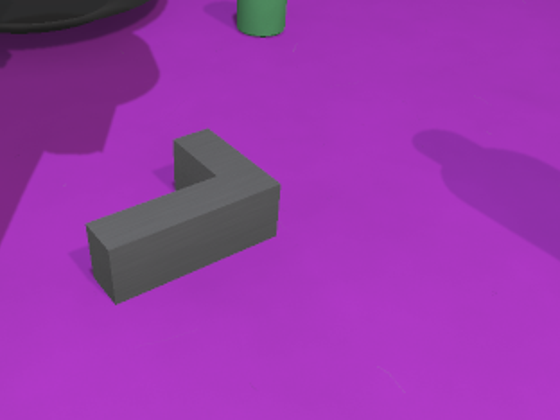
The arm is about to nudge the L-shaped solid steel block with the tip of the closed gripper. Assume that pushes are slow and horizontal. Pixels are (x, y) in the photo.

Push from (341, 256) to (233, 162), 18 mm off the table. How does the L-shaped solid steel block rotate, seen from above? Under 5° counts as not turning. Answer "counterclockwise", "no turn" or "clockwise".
counterclockwise
